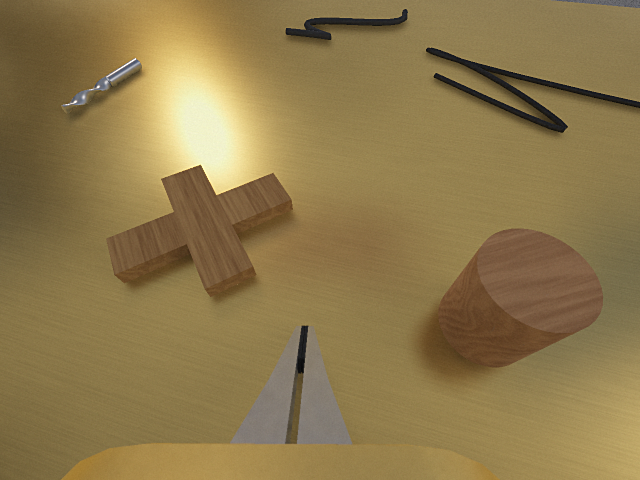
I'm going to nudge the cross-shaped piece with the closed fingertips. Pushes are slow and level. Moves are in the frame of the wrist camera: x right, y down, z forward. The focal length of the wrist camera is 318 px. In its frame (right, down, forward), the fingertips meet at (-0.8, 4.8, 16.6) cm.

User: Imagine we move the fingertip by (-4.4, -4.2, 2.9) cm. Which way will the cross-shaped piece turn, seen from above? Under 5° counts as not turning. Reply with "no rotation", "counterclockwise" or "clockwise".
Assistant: no rotation

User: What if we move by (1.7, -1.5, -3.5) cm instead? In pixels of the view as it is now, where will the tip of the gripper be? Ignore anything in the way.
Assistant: (343, 320)

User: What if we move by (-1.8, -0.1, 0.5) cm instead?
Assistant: (272, 327)

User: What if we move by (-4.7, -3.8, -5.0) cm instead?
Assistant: (170, 266)

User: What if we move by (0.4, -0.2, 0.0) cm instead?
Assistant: (313, 328)
